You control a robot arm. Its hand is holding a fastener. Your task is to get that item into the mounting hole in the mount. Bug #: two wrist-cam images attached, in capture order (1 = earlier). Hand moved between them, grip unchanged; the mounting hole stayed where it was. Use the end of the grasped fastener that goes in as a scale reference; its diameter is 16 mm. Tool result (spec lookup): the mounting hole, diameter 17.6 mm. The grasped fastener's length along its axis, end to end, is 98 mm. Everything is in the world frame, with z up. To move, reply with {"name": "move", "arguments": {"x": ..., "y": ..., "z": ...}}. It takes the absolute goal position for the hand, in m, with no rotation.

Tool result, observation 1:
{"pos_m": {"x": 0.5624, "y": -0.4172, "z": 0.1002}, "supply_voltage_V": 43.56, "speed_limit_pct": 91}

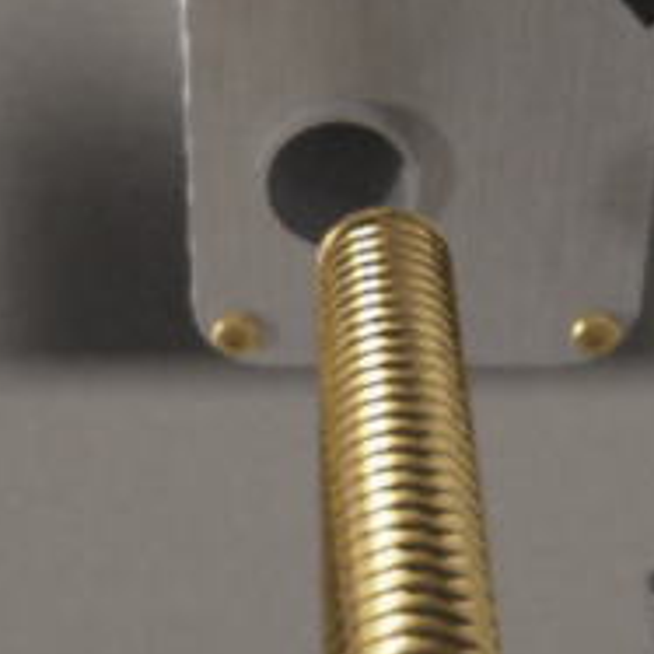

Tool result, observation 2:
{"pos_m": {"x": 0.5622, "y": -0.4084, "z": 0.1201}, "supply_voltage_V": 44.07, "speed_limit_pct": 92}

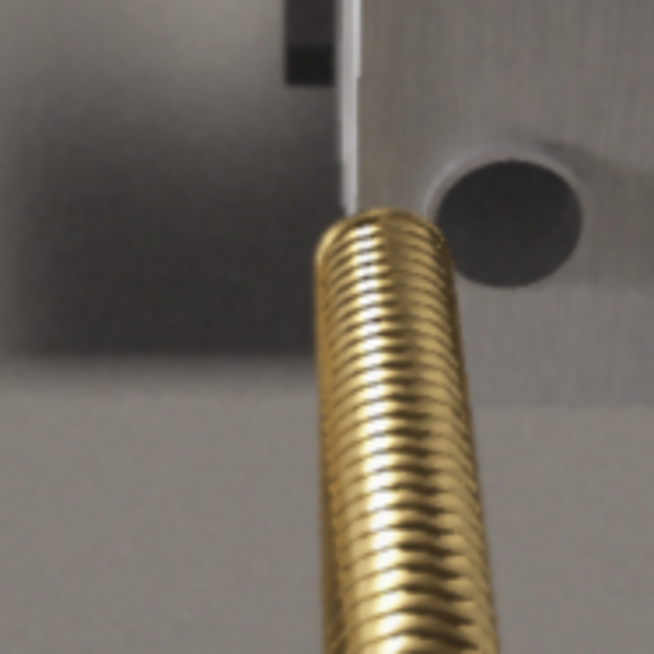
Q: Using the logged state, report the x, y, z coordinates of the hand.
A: {"x": 0.5622, "y": -0.4084, "z": 0.1201}
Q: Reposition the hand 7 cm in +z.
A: {"name": "move", "arguments": {"x": 0.5622, "y": -0.4084, "z": 0.1901}}
